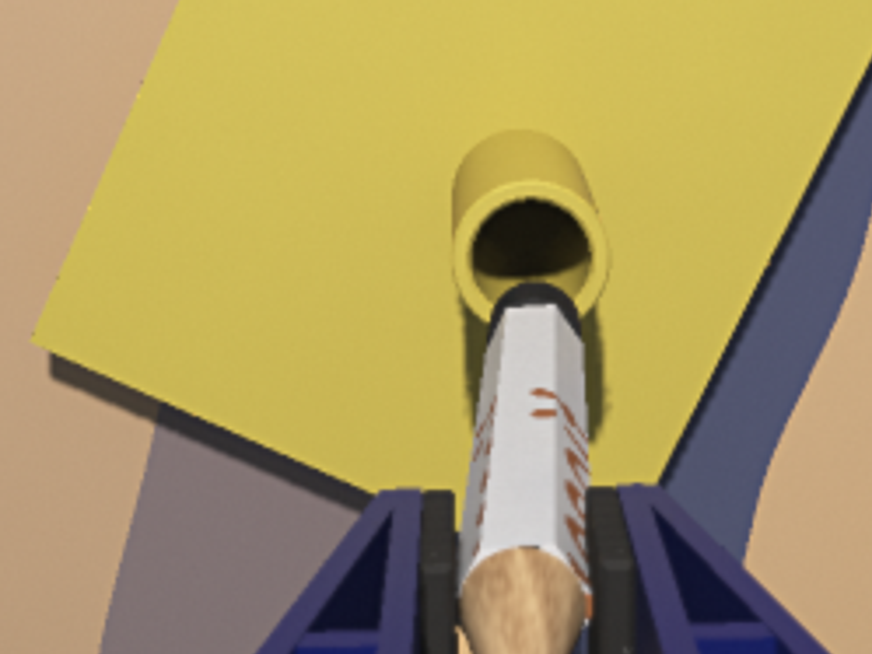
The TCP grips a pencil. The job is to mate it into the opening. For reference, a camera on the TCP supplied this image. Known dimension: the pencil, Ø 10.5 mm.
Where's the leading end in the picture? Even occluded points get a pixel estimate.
(535, 323)

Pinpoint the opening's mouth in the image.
(531, 260)

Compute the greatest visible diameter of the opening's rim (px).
121 px

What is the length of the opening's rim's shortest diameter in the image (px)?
117 px

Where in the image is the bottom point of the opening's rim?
(530, 318)

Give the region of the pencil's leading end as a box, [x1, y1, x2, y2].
[498, 287, 572, 359]

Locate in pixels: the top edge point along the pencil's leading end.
(535, 287)

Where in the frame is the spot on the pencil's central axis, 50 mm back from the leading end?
(528, 465)

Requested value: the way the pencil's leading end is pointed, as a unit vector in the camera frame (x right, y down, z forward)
[0.05, -0.15, 0.99]

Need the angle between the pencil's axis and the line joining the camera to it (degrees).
14°

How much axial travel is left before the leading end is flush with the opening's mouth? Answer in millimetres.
Hard to tell from nearly end-on: probably 0 to 13 mm. A side view would help.

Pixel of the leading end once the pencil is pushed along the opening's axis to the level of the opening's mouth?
(534, 317)

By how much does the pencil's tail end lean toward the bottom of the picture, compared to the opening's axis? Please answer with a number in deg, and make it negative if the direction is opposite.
-1

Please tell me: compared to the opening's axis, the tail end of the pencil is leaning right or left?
Left

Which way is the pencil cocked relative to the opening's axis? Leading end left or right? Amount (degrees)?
Right, 3°

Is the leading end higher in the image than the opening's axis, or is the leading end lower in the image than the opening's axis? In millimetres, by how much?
Lower, 6.9 mm

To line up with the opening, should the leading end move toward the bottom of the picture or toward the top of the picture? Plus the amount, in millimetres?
Up, 6.9 mm

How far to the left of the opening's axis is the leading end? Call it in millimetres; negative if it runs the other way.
-0.4

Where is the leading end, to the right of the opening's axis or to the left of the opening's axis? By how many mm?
Right, 0.4 mm
